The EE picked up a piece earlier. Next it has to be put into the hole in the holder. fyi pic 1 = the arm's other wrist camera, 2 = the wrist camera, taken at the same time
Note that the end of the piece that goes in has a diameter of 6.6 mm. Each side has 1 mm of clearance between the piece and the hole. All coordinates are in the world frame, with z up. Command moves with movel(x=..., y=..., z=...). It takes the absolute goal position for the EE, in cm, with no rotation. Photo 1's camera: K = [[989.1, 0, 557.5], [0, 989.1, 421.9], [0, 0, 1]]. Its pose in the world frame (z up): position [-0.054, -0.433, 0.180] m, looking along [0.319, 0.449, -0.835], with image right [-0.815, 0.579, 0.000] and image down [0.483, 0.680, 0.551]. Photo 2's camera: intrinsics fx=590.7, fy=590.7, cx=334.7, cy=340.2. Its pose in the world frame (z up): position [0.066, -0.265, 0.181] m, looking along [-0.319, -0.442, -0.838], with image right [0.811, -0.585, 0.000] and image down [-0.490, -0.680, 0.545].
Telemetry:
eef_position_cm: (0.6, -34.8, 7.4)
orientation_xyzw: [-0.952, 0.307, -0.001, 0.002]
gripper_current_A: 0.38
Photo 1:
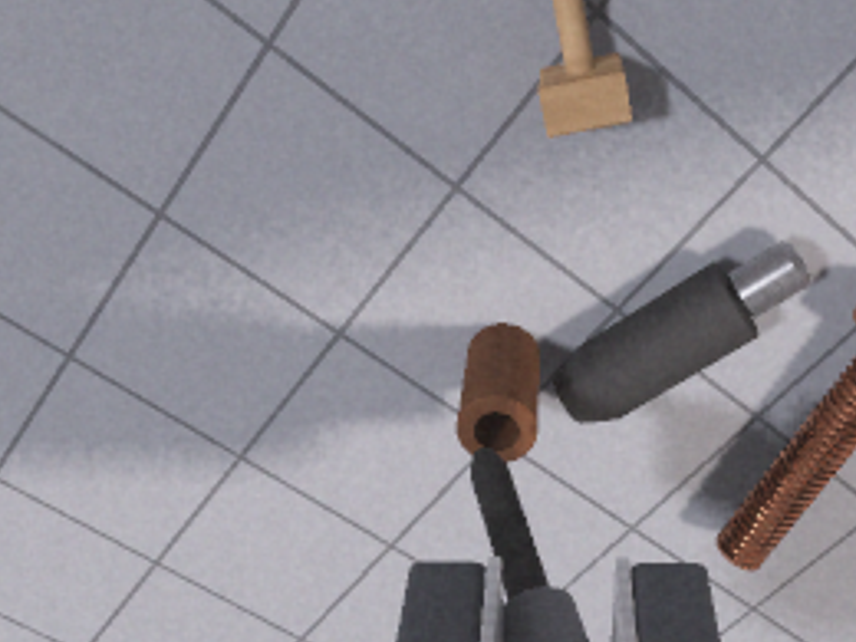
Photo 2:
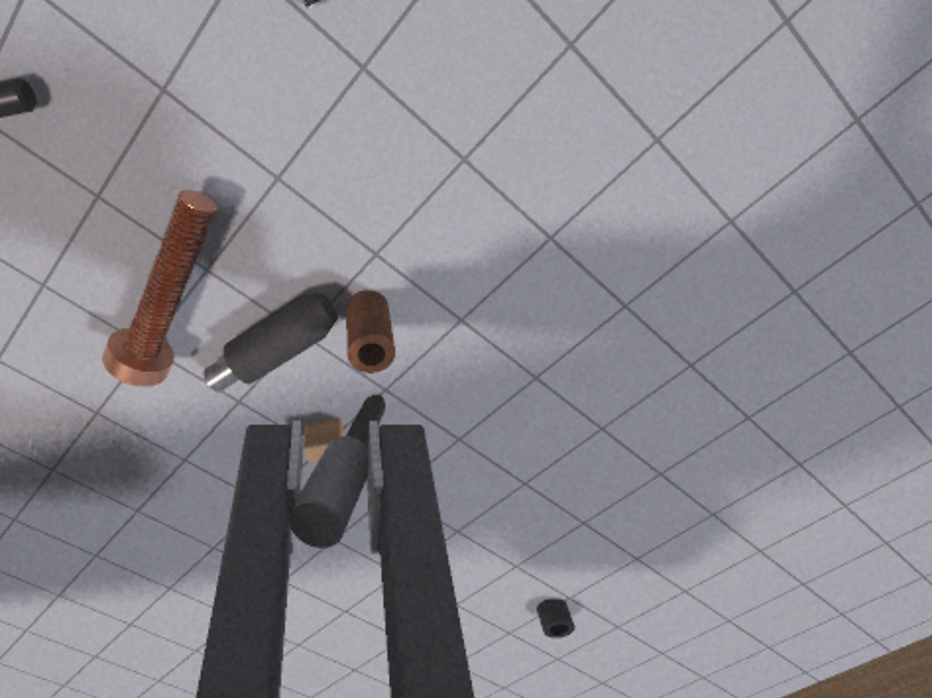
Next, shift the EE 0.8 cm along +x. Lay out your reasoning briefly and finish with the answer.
Now at (0.6, -34.8, 7.4)
Move by (0.8, 0.0, 0.0)
x: 0.6 + 0.8 = 1.4
y: -34.8 + 0.0 = -34.8
z: 7.4 + 0.0 = 7.4
=> movel(x=1.4, y=-34.8, z=7.4)

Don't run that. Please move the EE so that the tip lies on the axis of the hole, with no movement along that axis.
movel(x=0.8, y=-34.3, z=7.4)
